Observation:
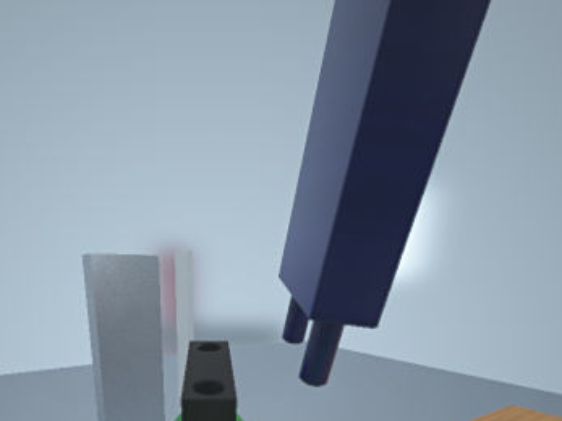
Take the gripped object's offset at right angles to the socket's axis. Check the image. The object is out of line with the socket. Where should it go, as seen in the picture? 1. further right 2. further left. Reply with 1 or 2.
2
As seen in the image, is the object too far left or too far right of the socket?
Too far right
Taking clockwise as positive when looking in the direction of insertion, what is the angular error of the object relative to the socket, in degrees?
2°
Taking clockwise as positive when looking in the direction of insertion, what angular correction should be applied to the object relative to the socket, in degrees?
-2°
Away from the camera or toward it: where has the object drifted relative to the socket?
Away from it
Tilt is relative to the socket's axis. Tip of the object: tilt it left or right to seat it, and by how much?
Right by 7°
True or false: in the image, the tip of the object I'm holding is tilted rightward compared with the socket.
False
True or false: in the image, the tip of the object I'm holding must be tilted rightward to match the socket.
True
